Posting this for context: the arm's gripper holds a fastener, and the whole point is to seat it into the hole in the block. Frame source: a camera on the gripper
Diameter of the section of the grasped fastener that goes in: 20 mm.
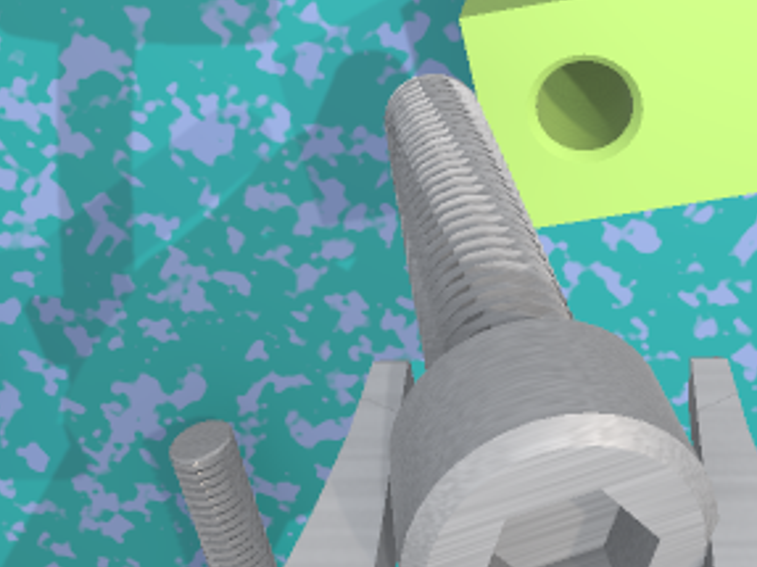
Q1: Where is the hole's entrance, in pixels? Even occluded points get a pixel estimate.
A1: [584, 109]
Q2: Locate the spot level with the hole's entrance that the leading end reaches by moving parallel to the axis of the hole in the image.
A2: [438, 99]
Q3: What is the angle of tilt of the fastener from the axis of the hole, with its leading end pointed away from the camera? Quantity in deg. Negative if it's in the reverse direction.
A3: 3.9
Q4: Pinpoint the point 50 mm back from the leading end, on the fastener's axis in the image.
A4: [465, 227]
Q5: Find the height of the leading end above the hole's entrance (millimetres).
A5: 10.2 mm
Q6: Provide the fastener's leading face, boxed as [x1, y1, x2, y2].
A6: [387, 75, 476, 158]
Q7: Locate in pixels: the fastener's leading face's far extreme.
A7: [427, 159]
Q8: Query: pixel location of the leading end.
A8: [432, 117]
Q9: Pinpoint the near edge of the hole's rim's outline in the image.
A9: [592, 64]
